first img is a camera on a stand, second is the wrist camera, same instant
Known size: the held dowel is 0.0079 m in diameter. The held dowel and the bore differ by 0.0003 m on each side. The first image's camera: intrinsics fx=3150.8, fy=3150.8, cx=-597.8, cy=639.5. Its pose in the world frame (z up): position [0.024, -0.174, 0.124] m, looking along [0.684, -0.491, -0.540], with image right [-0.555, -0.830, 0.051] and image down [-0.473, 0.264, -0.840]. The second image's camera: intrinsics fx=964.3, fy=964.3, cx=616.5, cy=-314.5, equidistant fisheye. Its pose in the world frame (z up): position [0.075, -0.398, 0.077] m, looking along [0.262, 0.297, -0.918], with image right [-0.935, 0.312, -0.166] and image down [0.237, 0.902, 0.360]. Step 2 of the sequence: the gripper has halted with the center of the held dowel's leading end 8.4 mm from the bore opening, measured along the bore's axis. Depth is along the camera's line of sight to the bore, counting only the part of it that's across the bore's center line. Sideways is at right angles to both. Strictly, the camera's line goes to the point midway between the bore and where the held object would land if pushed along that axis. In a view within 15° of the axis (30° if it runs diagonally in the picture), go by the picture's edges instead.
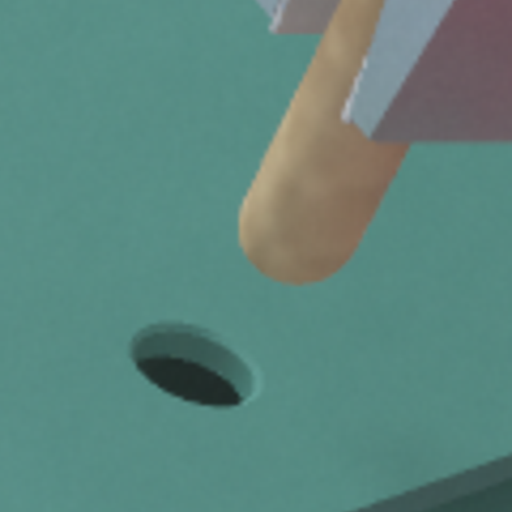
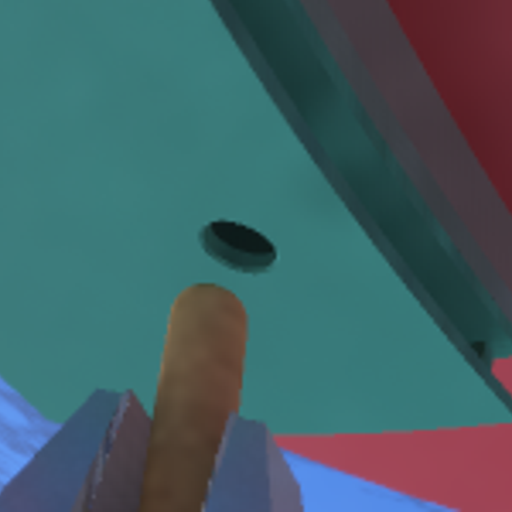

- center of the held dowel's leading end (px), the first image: [278, 267]
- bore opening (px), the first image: [196, 364]
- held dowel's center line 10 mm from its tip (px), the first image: [334, 155]
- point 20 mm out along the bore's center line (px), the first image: [297, 117]
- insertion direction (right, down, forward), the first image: [-0.16, 0.73, 0.66]
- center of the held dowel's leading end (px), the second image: [213, 290]
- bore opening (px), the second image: [238, 248]
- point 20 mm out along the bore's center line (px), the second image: [187, 393]
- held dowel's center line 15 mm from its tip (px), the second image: [196, 413]
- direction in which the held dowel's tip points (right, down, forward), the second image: [-0.16, -0.35, 0.92]
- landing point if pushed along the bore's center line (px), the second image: [235, 231]
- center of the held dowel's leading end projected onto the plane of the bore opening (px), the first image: [237, 366]

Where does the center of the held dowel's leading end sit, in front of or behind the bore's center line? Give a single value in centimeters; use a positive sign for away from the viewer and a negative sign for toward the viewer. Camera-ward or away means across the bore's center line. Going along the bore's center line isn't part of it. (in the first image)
0.2

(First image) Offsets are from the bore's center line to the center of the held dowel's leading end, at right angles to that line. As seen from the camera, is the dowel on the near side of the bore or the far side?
far

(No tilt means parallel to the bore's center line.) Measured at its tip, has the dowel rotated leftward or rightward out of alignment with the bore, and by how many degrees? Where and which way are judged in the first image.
Leftward, 3°

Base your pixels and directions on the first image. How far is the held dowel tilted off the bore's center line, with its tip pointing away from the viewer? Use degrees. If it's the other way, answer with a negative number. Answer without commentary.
8

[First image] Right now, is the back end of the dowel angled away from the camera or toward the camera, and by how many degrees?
Toward the camera, 8 degrees

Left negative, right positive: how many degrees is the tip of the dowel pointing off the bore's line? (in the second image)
-9°
